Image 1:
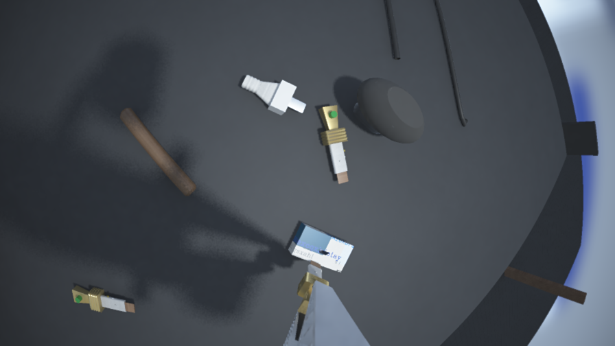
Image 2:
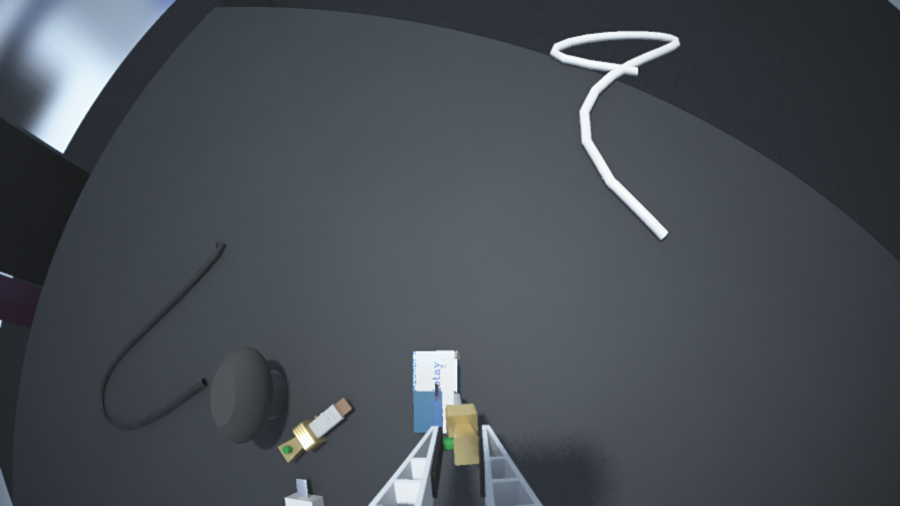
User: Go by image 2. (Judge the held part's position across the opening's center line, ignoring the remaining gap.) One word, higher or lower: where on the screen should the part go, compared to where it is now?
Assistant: higher

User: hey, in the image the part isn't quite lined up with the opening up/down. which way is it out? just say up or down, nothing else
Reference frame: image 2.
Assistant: down

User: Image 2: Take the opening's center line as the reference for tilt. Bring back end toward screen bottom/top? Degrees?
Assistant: Toward screen top, 17°

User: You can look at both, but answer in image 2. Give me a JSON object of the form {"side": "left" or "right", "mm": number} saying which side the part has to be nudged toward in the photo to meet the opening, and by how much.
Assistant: {"side": "left", "mm": 9.2}

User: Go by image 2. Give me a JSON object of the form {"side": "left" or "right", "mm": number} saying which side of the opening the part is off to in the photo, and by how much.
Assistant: {"side": "right", "mm": 9.2}

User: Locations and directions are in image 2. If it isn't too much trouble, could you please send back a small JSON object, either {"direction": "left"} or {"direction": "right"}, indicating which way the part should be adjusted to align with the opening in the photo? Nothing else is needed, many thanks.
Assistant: {"direction": "left"}

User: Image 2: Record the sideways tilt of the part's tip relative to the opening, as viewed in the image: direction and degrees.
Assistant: Left, 14°
